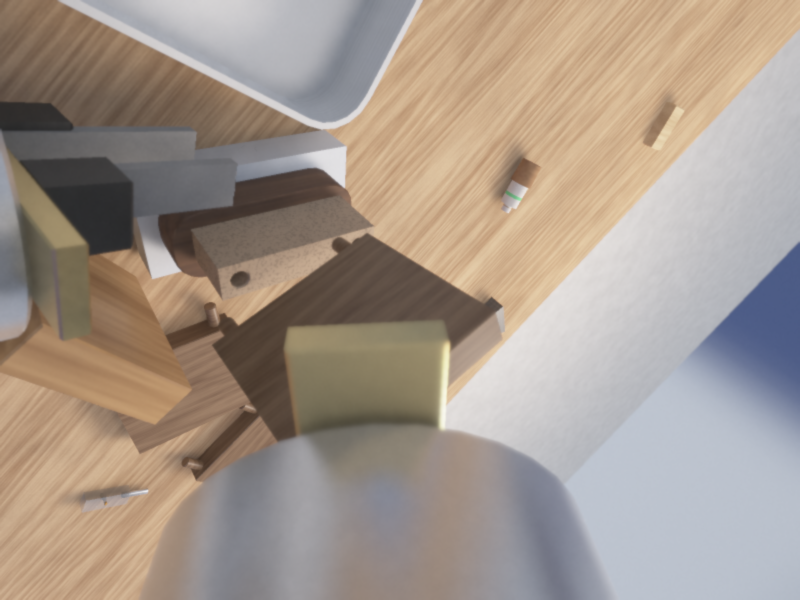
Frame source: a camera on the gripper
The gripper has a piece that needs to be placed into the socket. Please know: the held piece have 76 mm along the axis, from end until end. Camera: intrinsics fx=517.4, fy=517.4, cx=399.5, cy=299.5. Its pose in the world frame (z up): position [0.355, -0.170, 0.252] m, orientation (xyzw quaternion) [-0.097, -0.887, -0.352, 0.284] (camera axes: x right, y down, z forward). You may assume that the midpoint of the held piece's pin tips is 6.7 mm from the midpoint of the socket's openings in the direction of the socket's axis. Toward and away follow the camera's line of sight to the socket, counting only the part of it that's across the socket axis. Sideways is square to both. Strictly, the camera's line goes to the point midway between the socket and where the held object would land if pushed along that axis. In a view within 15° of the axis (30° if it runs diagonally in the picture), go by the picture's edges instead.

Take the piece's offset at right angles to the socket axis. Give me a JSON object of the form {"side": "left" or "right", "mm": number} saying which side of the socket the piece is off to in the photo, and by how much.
{"side": "left", "mm": 10.0}
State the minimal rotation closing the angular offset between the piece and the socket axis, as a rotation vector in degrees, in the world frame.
[-11, 1, 0]
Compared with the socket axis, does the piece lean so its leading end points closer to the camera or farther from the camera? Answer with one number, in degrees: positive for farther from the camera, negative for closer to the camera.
9
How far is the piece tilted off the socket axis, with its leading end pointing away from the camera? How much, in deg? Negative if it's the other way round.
9
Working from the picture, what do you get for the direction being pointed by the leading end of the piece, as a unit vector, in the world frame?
[0.02, 0.18, -0.98]
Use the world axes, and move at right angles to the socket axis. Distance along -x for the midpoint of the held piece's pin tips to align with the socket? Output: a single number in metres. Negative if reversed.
0.0109
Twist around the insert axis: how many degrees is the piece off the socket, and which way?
22°, counterclockwise
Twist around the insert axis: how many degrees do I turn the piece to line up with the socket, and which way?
22°, clockwise
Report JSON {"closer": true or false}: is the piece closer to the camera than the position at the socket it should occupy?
{"closer": true}
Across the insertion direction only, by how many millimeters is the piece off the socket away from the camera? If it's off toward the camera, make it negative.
-4.2 mm
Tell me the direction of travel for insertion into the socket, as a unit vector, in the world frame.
[0.00, 0.00, -1.00]
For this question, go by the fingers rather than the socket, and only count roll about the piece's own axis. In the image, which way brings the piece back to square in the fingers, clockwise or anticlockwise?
clockwise
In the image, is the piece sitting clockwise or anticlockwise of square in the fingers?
anticlockwise
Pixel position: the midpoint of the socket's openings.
(302, 261)
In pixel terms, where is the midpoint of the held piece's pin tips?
(283, 282)
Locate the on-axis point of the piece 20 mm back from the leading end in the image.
(310, 306)
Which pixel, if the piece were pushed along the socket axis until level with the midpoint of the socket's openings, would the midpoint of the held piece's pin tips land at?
(275, 272)
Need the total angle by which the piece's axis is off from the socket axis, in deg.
11
